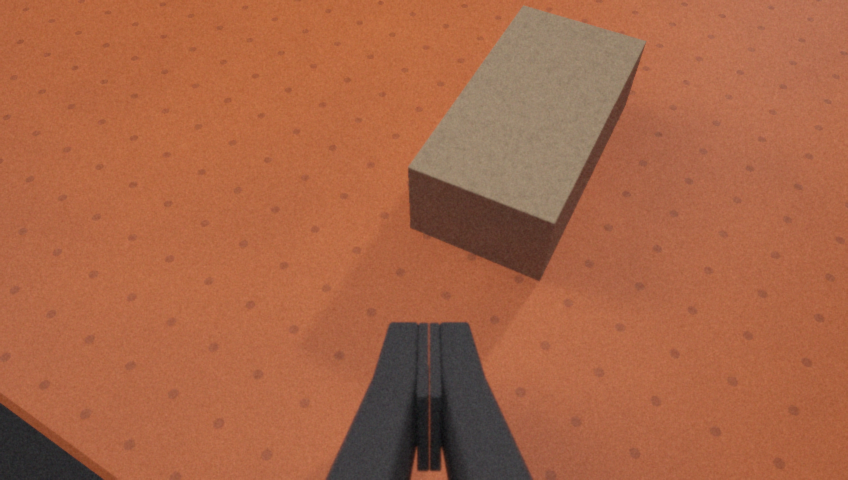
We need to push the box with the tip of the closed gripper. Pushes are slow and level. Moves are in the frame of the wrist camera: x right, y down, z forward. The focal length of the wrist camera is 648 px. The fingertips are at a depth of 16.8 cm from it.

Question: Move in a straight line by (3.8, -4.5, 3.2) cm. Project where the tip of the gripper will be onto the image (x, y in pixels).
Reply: (551, 190)

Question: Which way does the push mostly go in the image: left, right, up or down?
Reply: up

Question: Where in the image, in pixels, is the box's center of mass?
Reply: (530, 132)

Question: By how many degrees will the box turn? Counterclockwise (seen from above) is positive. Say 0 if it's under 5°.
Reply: 19

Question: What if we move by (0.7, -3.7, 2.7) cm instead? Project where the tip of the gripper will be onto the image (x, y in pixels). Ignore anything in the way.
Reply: (450, 216)
